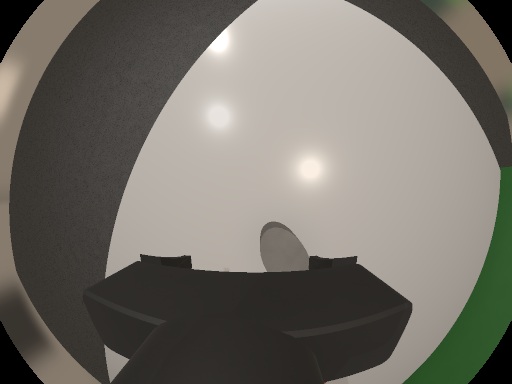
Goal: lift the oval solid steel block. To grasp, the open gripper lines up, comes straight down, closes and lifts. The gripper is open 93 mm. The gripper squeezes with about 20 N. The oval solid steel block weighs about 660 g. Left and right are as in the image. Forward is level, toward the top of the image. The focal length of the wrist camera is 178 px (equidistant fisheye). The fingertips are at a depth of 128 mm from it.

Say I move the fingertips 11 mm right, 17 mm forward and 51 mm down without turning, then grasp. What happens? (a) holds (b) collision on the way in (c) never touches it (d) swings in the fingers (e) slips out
e

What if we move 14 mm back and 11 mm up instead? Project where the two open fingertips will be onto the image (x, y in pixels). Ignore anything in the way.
(188, 282) and (310, 284)

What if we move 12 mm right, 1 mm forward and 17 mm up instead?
(198, 271) and (331, 268)

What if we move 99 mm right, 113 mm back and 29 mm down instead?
(296, 336) and (366, 322)
